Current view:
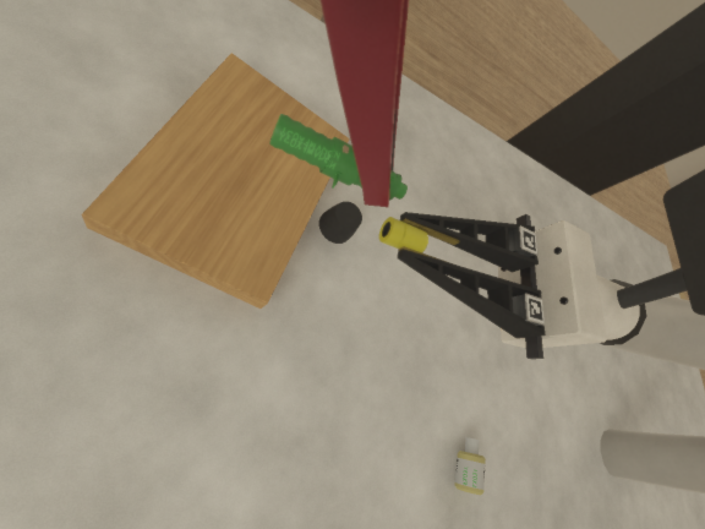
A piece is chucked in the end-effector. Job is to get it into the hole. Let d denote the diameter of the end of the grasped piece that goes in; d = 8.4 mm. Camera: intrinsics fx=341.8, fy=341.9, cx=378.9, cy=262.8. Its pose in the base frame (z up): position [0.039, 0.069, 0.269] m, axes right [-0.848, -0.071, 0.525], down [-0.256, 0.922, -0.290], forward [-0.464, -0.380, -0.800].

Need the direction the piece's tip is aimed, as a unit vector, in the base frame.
[-1.00, 0.06, 0.01]
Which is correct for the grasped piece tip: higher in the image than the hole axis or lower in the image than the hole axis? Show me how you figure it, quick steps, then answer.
Tip at [402, 192], hole at [386, 229]
Gap along the axis ≈ 0.2 mm
Pushed straight in, it lands at [403, 192]
Its miss has a component of 41.0 px up in the image
Scale that way ≈ 1.92 px/mm
Offset = 41.0 / 1.92 = 21.4 mm
Answer: higher
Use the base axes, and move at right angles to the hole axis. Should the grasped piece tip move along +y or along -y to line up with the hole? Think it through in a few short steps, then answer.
Move down in the image ≈ 21.4 mm, along [0.05, 0.80, -0.60]
Move farther from the camera ≈ 0.2 mm, along [-0.03, -0.60, -0.80]
y: 21.4 × 0.8 + 0.2 × -0.6 = 17.0 mm
Answer: +y
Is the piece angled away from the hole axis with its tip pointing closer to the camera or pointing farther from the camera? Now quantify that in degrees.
1° closer
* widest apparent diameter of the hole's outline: 17 px
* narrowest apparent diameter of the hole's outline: 7 px
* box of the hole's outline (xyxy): [381, 221, 390, 237]
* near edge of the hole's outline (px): [389, 231]
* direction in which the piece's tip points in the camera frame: [0.85, 0.31, 0.43]
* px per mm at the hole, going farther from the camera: 0.8
